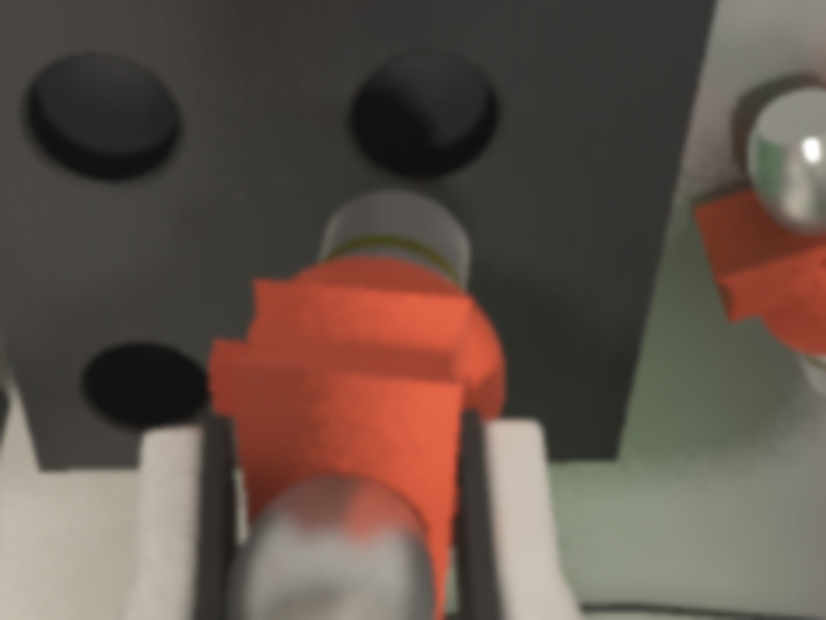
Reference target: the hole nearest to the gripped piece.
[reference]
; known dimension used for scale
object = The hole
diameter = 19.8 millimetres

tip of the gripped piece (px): [397, 246]
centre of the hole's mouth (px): [425, 123]
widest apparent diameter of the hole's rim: 148 px
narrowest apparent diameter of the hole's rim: 125 px
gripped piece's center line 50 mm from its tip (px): [335, 581]
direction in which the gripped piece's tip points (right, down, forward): [0.12, -0.72, 0.68]
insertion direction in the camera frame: [-0.04, -0.73, 0.68]
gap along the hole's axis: 25.7 mm
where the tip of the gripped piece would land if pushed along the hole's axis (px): [388, 125]
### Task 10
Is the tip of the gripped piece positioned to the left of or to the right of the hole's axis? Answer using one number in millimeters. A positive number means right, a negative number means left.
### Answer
-4.9
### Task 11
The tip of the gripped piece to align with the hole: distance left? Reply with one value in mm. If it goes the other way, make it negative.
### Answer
-4.9
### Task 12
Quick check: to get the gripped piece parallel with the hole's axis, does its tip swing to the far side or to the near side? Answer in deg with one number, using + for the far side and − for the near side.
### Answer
-0.8
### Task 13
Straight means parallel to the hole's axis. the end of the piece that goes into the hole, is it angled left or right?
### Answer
right
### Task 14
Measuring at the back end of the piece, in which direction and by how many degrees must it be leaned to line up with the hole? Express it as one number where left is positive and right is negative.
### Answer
-9.2°
